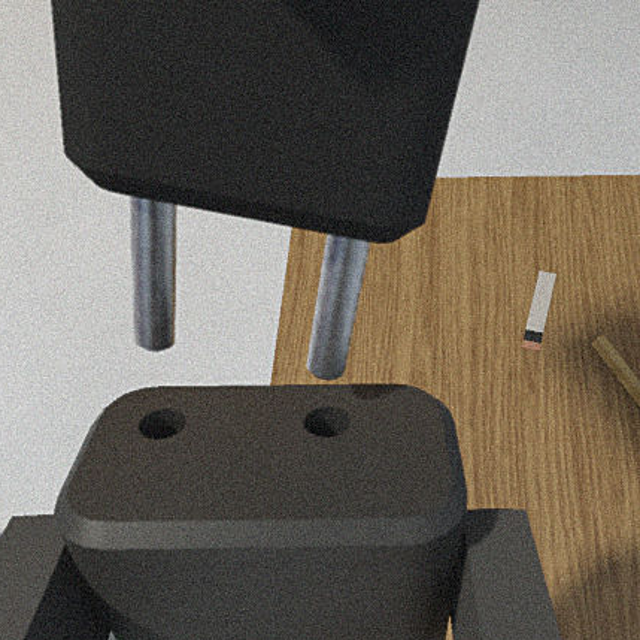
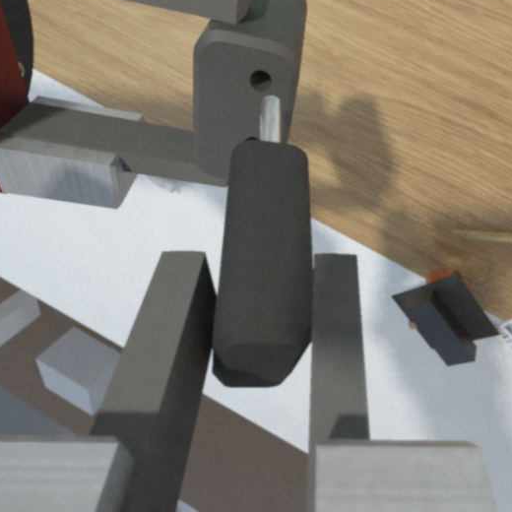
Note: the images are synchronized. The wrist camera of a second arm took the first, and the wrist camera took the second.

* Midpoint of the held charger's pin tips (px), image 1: [241, 358]
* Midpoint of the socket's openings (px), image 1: [244, 422]
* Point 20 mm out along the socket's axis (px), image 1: [216, 259]
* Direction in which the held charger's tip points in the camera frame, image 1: [-0.19, 0.79, 0.58]
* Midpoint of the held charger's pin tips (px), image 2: [266, 131]
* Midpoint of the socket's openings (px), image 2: [257, 115]
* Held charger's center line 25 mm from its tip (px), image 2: [263, 213]
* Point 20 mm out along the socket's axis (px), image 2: [245, 160]
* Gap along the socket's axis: 6.7 mm
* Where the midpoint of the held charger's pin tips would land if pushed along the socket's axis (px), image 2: [269, 117]
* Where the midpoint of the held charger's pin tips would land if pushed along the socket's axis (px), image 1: [249, 405]

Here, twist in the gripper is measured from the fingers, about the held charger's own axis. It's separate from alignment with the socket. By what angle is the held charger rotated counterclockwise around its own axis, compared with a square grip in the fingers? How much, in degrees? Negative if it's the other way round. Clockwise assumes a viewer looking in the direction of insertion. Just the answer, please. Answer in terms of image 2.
-12

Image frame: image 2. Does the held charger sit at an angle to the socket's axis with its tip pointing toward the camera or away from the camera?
Toward

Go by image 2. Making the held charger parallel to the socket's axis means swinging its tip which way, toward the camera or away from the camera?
Away

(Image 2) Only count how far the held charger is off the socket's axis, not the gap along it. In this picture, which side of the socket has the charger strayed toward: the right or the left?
It has strayed toward the right.

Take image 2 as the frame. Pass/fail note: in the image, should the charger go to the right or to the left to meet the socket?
To the left

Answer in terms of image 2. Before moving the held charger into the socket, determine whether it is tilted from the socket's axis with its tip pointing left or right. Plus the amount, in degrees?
7 degrees left

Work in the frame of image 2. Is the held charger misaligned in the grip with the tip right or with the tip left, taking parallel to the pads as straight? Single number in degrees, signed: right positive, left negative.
-4
